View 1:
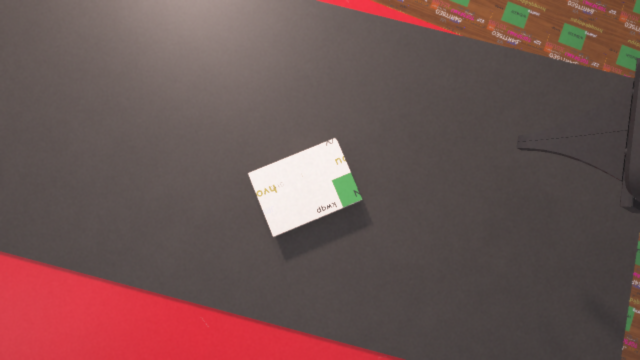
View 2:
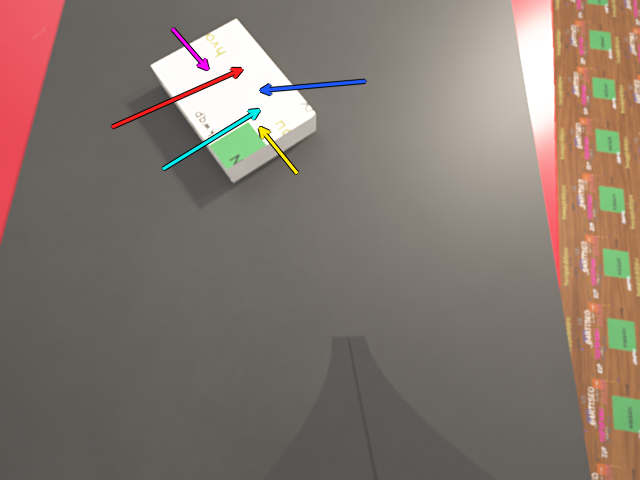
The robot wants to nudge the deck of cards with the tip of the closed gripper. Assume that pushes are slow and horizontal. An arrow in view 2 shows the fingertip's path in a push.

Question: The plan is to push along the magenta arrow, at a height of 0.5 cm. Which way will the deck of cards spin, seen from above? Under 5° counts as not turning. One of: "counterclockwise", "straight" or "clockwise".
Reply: straight
